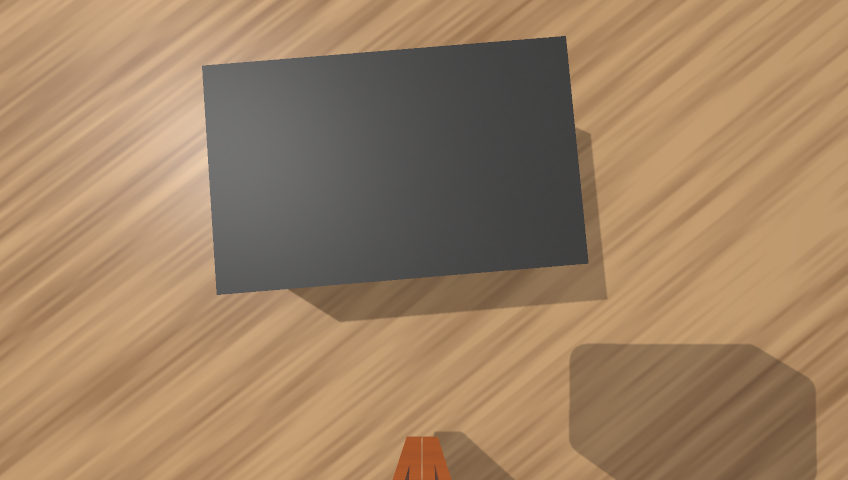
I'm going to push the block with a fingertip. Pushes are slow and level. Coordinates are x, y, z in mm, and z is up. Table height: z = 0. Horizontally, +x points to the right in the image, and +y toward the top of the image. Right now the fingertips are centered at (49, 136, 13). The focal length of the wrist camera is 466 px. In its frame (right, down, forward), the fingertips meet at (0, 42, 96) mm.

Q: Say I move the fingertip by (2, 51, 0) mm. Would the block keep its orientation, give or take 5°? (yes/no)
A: no

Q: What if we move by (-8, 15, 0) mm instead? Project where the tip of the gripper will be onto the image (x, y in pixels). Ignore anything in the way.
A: (382, 371)

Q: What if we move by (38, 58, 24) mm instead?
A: (659, 131)

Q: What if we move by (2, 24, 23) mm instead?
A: (432, 345)

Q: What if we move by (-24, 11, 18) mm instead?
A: (276, 420)

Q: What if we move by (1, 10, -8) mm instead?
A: (426, 385)
